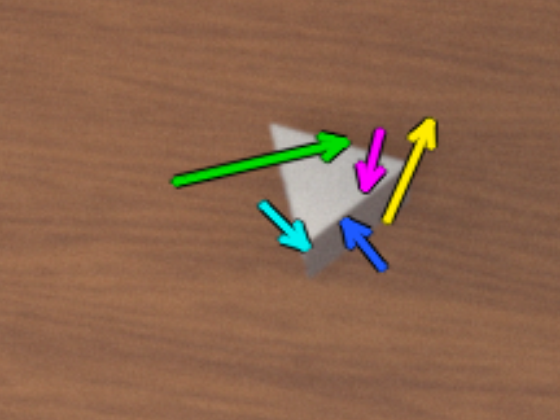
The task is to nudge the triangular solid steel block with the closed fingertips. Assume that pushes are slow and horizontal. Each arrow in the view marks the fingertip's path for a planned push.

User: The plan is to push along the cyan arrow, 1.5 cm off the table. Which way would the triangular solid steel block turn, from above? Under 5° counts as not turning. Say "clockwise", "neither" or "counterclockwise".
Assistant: counterclockwise
